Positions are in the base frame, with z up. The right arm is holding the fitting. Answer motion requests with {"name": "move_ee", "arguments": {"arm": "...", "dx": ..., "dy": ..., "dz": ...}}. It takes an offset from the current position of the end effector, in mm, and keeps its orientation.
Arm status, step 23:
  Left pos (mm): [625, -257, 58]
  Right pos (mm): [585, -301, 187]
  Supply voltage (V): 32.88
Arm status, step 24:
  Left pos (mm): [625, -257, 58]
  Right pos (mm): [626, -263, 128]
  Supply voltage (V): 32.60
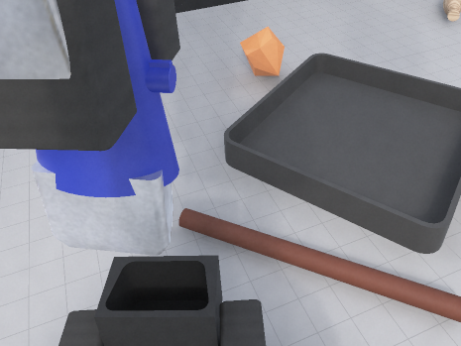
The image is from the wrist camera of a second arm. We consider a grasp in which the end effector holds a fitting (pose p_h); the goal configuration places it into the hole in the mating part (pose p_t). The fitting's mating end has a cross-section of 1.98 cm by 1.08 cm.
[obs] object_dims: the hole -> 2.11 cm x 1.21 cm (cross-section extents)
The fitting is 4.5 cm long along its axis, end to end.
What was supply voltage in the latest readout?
32.60 V
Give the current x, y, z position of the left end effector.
[625, -257, 58]
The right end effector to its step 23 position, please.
{"name": "move_ee", "arguments": {"arm": "right", "dx": -41, "dy": -38, "dz": 59}}
